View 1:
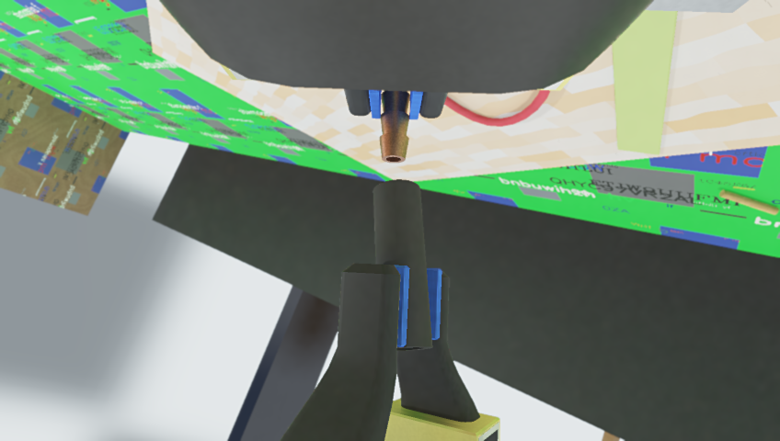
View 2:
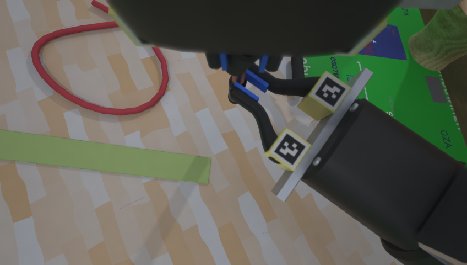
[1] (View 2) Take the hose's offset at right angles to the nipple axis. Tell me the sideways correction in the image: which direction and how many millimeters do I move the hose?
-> Right, 2.8 mm
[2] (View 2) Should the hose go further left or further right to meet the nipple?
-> right
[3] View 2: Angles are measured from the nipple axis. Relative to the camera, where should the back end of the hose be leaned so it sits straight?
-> Away from the camera
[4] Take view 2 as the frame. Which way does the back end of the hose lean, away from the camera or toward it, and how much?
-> Toward the camera, 8 degrees.
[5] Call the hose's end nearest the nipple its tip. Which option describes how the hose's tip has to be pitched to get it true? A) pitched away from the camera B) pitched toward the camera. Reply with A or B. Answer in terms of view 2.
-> B
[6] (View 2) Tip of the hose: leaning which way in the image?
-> Left
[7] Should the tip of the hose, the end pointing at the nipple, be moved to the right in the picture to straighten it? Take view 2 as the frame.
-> Yes
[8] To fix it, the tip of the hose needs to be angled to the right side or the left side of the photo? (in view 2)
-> It needs to be angled to the right side.
